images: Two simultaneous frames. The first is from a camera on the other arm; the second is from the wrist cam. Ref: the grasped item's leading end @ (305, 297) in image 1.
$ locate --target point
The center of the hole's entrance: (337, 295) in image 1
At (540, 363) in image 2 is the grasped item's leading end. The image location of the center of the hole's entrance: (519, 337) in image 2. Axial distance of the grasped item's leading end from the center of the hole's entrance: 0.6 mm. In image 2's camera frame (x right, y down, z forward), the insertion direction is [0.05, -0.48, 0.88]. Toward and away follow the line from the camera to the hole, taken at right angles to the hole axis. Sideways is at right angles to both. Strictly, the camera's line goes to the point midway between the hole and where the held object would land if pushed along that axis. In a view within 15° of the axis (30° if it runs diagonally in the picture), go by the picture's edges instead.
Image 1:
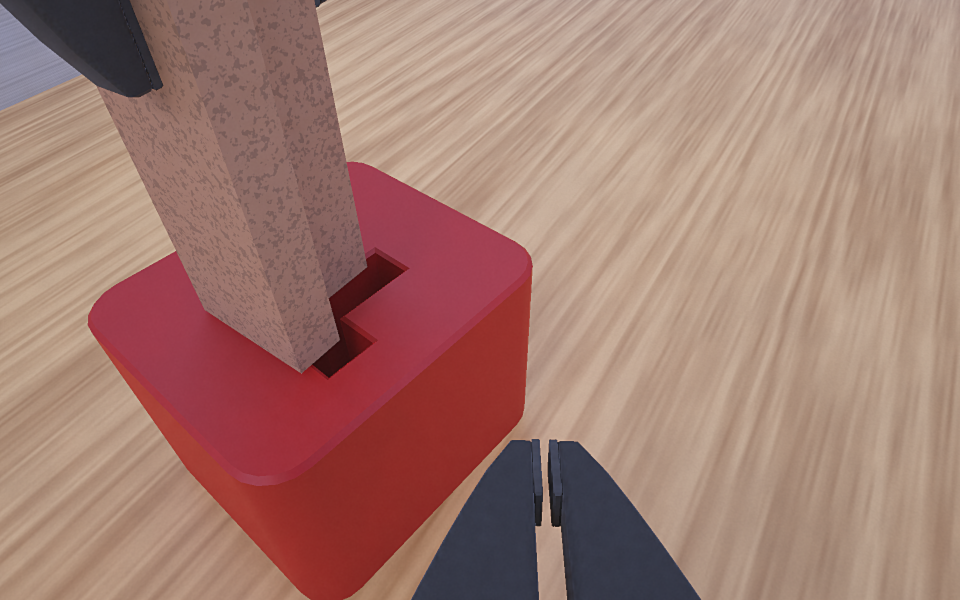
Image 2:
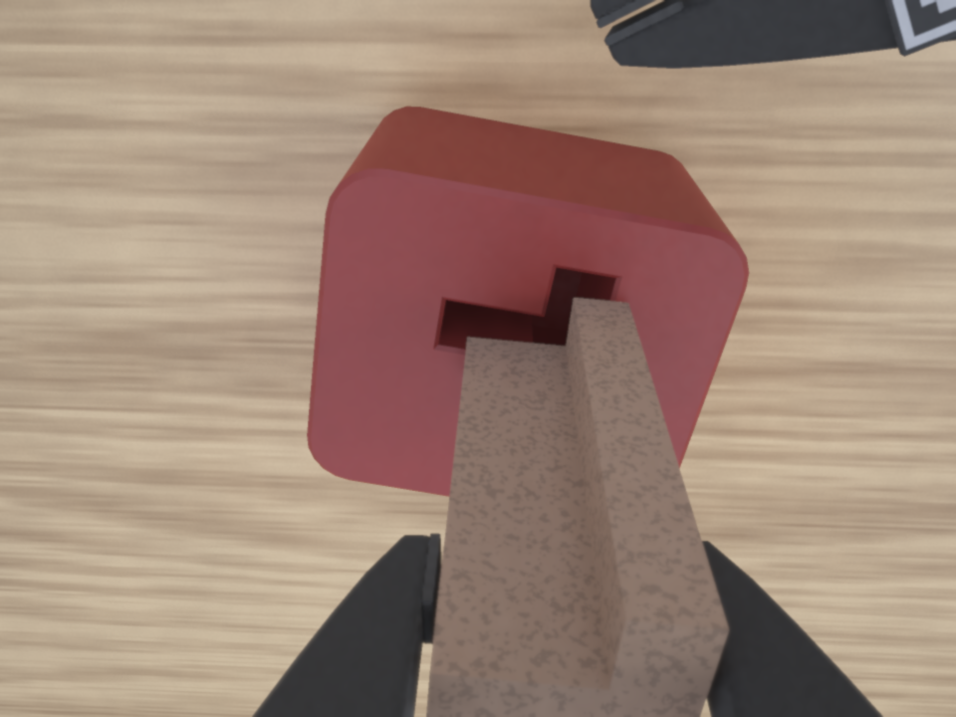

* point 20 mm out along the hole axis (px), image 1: (322, 234)
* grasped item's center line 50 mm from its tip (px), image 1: (248, 116)
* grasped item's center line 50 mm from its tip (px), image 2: (549, 501)
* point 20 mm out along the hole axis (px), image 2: (520, 381)
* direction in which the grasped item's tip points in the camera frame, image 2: [0.05, -0.48, 0.88]
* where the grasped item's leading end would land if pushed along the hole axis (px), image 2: (540, 362)
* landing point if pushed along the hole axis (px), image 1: (305, 298)

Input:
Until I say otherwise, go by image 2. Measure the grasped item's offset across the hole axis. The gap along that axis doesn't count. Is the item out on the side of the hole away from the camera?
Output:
Yes

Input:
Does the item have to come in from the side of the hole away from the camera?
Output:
Yes

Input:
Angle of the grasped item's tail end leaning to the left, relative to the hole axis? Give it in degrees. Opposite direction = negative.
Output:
0

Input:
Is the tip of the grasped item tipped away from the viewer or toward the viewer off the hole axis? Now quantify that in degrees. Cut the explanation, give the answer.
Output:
0 degrees

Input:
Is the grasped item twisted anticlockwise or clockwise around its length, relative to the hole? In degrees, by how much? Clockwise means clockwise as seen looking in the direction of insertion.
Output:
anticlockwise, 5 degrees

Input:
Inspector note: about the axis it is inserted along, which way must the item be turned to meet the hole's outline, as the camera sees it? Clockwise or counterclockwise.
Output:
clockwise

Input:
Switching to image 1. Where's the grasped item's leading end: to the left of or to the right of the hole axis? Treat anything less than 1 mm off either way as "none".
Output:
left
